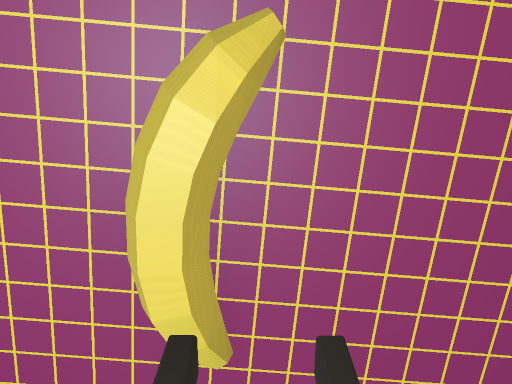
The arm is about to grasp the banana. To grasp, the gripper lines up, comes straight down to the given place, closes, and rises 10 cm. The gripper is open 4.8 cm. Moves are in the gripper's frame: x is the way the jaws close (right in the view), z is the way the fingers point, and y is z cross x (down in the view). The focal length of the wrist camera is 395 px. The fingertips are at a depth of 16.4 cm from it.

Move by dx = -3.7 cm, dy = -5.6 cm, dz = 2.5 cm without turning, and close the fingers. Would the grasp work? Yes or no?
Yes

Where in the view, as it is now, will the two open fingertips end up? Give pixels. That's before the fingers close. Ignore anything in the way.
[116, 204] and [226, 204]

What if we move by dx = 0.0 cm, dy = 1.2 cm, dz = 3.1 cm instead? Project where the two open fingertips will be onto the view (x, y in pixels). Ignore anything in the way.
[208, 330] and [304, 330]

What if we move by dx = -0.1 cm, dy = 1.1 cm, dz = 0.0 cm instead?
[196, 374] and [310, 375]

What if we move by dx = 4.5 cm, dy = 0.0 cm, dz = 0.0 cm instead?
[307, 353] and [423, 353]
